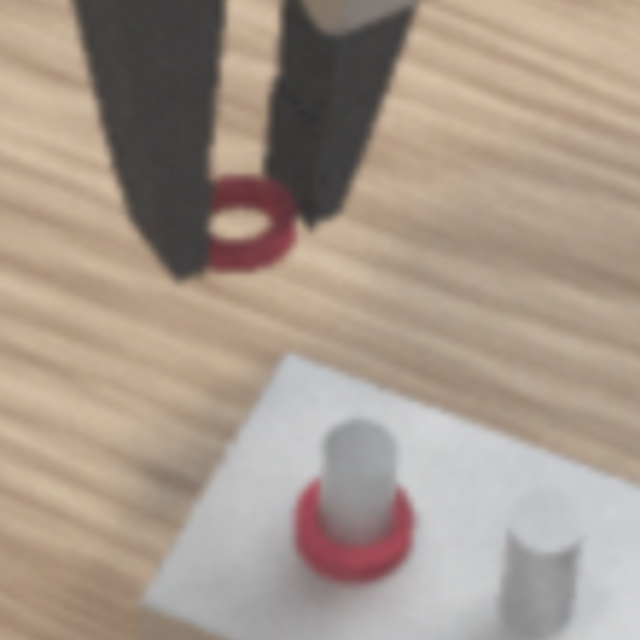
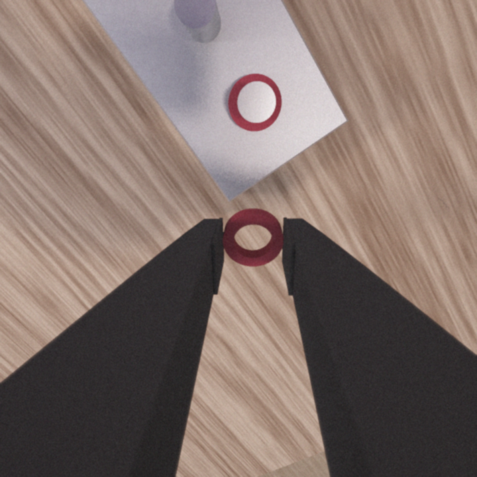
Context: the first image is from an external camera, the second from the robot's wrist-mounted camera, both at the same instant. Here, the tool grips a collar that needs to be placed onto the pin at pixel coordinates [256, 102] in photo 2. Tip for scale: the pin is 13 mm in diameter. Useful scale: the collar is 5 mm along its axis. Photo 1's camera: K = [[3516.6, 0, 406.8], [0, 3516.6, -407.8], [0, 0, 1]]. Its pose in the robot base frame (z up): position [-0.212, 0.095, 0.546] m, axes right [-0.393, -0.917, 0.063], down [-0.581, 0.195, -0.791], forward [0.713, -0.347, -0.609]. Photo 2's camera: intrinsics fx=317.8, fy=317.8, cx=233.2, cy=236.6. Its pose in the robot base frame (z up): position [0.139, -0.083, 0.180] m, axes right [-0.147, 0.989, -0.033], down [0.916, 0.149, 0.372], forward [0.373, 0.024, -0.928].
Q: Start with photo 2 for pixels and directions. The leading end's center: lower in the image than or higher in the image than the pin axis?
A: lower
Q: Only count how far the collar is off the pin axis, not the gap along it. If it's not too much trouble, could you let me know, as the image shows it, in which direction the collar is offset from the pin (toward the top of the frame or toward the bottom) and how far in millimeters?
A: Toward the bottom of the frame, 44 mm
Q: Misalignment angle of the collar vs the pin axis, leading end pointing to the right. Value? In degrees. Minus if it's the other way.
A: 0
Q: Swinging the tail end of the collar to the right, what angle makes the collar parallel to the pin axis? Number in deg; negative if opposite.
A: 0
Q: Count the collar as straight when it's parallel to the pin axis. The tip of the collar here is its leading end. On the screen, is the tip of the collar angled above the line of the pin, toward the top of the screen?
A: Yes
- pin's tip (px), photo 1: (360, 449)
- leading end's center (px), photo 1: (238, 235)
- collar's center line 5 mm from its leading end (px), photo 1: (237, 214)
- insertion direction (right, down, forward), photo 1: [-0.06, 0.79, 0.61]
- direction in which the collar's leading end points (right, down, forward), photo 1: [0.01, 0.86, 0.51]
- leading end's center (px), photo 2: (252, 234)
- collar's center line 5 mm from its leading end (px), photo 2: (253, 241)
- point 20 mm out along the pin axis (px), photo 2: (258, 101)
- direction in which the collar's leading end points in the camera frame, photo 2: [0.03, -0.50, 0.86]
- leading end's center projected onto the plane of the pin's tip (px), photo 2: (252, 224)
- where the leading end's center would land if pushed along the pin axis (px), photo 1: (236, 274)
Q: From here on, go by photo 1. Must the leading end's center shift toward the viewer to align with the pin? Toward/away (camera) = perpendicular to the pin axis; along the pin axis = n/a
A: yes
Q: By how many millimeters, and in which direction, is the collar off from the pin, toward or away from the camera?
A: 37 mm away from the camera
